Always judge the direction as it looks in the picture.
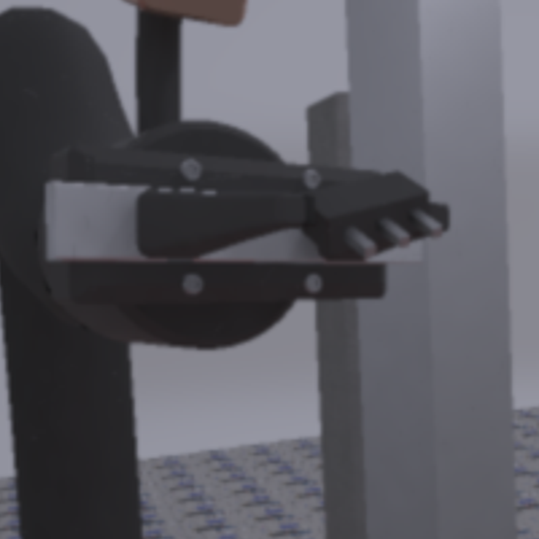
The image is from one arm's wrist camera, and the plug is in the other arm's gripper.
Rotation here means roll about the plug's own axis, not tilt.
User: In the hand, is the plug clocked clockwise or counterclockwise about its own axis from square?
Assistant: counterclockwise
